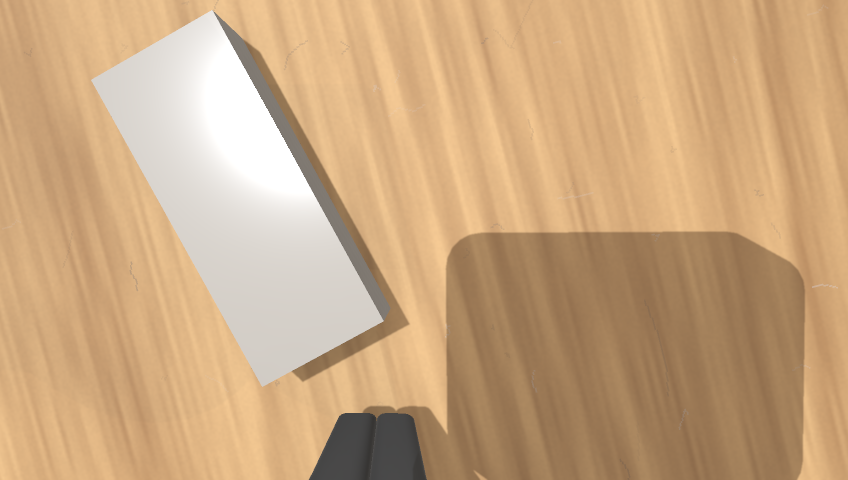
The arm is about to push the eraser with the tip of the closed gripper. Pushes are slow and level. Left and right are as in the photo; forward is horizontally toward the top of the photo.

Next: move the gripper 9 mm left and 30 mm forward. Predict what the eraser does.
It slides, and turns counterclockwise by about 5° (seen from above).

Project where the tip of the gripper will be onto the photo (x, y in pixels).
(323, 259)

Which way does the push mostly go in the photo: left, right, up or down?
up

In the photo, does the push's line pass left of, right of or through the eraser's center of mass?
Right of it

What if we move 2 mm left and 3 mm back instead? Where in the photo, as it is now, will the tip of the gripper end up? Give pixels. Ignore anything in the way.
(368, 452)

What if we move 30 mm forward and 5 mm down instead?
(380, 258)
